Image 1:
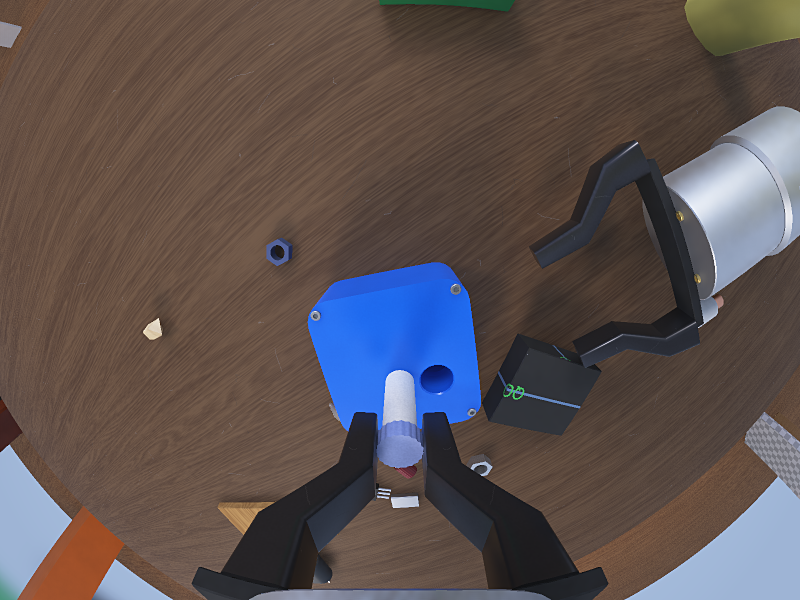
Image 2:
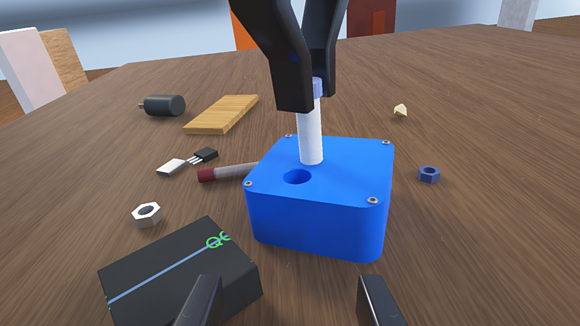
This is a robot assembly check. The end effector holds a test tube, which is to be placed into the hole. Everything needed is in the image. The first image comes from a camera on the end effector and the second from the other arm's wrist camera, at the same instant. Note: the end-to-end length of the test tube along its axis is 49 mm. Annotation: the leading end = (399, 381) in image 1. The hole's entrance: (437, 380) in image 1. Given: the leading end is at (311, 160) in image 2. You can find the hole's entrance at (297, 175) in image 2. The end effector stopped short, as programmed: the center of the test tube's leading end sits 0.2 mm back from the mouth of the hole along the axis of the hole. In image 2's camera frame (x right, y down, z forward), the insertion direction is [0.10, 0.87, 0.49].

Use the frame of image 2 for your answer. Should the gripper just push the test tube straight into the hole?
Not yet. Move the test tube 9.2 mm left and 15.4 mm to the near side. Then guide it straight in.
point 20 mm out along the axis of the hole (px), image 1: (441, 404)
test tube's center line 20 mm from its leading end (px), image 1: (399, 405)
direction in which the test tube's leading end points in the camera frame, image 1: [0.00, -0.30, 0.95]
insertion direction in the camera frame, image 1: [0.01, -0.30, 0.95]
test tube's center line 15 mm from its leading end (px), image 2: (309, 138)
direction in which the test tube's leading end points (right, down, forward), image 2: [0.10, 0.86, 0.50]
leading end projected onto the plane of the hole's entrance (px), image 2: (311, 160)
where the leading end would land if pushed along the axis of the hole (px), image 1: (399, 381)
